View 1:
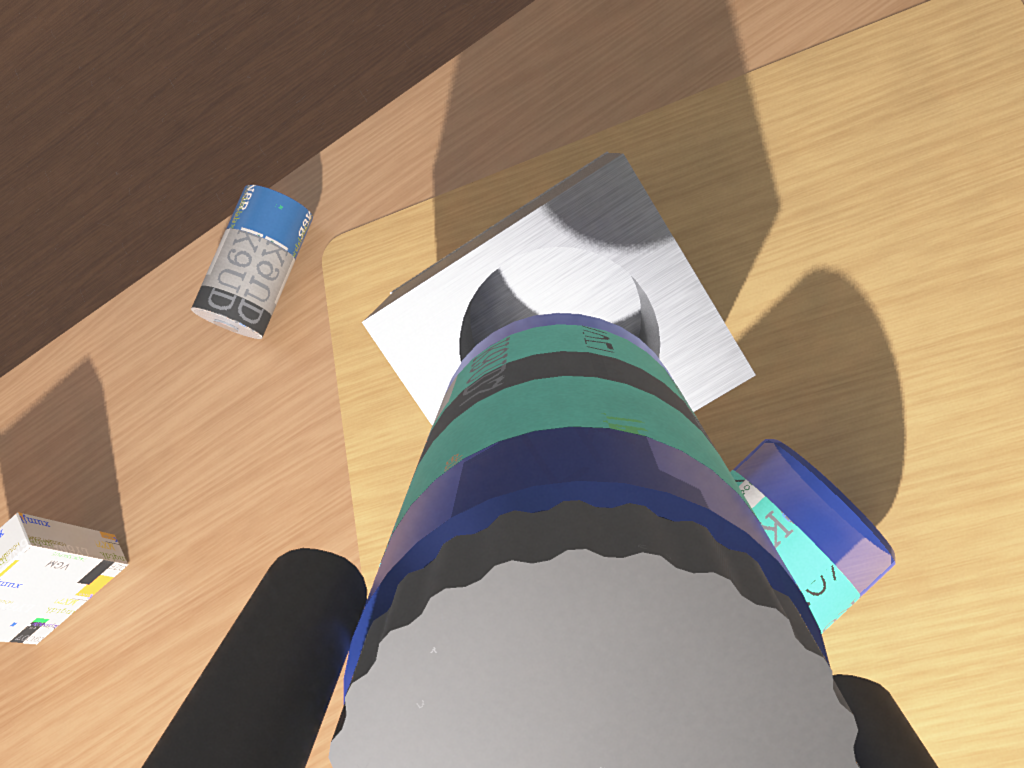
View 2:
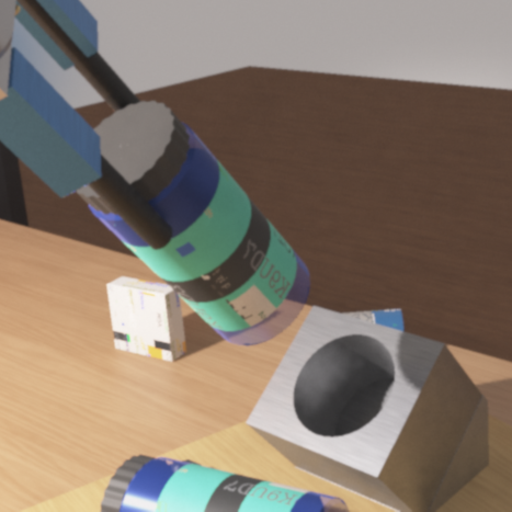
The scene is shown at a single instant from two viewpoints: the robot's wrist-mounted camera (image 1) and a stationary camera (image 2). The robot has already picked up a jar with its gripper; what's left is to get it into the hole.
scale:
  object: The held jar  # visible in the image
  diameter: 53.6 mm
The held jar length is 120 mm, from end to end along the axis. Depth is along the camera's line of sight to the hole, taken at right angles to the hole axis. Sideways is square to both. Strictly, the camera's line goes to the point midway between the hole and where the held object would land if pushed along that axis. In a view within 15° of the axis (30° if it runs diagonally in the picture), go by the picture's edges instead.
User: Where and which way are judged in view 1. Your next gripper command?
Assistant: It's lined up and straight, so push it straight in.
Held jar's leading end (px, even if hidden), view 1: x=560, y=431
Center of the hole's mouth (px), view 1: x=559, y=348
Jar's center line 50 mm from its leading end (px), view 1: x=568, y=518
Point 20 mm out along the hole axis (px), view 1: x=561, y=362
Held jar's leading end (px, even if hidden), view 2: x=263, y=299
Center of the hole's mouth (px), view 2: x=343, y=384
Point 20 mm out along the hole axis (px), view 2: x=326, y=366
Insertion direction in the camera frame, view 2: [0.43, 0.60, 0.68]
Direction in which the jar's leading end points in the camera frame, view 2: [0.43, 0.60, 0.68]
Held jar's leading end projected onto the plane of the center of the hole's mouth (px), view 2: x=341, y=382
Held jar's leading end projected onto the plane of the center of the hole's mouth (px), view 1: x=553, y=349
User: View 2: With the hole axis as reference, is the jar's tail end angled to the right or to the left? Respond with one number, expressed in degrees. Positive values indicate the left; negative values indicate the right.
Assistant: 0
